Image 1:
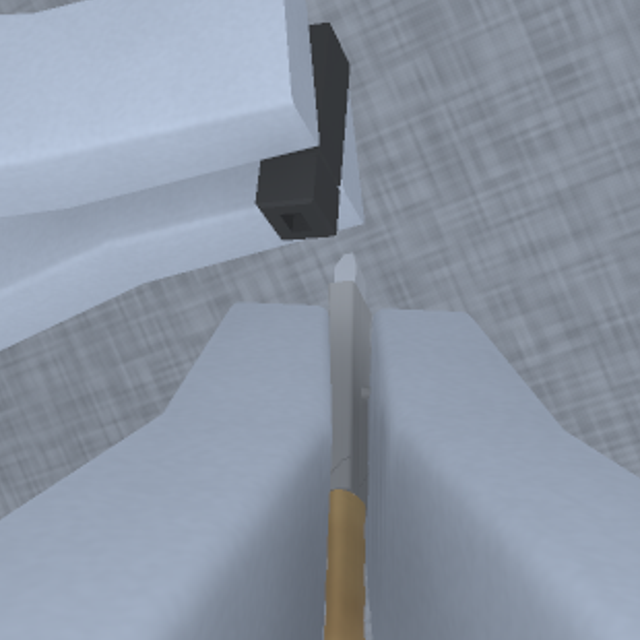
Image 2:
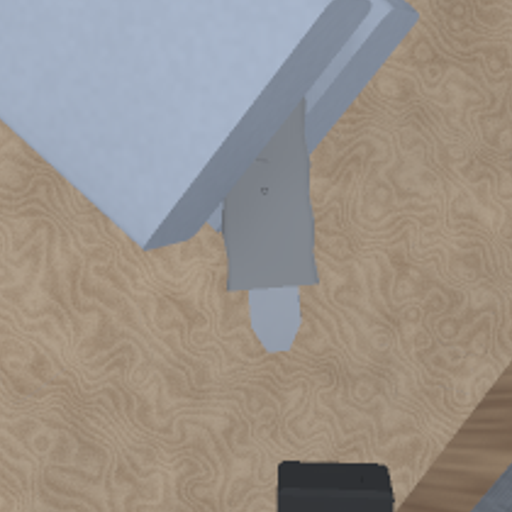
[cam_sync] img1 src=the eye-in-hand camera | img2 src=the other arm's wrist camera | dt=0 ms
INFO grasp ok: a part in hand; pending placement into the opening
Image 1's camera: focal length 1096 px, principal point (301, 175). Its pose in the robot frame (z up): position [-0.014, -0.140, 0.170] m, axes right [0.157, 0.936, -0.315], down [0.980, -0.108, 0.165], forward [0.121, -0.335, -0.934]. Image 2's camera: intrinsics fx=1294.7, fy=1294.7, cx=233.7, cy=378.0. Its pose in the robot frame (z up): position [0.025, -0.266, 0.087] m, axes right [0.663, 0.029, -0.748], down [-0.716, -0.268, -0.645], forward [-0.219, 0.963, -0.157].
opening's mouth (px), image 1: (296, 222)
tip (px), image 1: (350, 258)
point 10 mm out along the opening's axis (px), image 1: (287, 309)
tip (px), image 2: (278, 350)
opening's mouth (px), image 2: (334, 475)
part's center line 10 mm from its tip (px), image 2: (267, 216)
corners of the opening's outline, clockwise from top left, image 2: (306, 469), (361, 470), (363, 482), (306, 480)
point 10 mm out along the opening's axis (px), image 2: (340, 337)
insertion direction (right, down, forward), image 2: [-0.02, 0.96, 0.27]
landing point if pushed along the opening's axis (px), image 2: (276, 439)
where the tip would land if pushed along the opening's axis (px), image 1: (355, 195)
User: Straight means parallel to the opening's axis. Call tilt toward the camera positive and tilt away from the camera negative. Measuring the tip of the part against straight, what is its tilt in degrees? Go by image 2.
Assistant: +4.7°
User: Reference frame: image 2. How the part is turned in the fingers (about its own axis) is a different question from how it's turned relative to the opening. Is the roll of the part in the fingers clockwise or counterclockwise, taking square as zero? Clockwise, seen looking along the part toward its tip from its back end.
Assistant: counterclockwise
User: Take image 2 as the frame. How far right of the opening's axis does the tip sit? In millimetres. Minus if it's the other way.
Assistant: -4
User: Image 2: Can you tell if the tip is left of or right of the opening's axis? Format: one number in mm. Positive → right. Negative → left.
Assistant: -4
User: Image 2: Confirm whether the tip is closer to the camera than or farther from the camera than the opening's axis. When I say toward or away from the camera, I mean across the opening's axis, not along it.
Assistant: farther
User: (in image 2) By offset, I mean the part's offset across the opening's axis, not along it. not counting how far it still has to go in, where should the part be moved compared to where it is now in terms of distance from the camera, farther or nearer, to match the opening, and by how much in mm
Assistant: nearer, 8 mm
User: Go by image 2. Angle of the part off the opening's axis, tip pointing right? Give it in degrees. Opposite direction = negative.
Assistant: 6.2
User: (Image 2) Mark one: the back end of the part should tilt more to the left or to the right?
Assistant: right
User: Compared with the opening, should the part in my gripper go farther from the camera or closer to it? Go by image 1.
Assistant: It should go farther from the camera.
